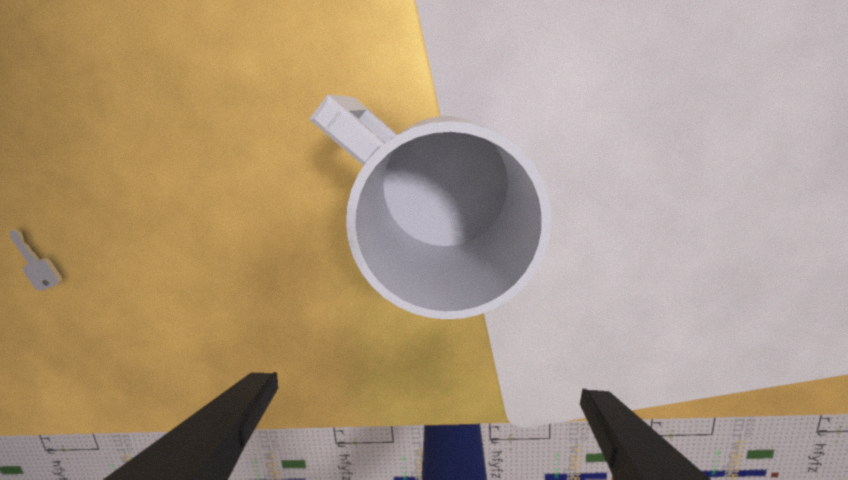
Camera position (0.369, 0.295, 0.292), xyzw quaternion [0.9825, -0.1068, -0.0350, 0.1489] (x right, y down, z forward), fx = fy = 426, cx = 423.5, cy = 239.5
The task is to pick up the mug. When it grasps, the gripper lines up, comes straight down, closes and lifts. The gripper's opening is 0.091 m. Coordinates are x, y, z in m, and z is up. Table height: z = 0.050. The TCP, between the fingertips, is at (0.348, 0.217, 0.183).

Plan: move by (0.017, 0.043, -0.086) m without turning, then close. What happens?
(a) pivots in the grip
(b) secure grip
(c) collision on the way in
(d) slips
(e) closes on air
b

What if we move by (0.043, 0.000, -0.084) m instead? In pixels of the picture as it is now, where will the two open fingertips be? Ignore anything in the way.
(425, 258) and (616, 266)

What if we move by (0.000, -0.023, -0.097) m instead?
(357, 305) and (528, 313)
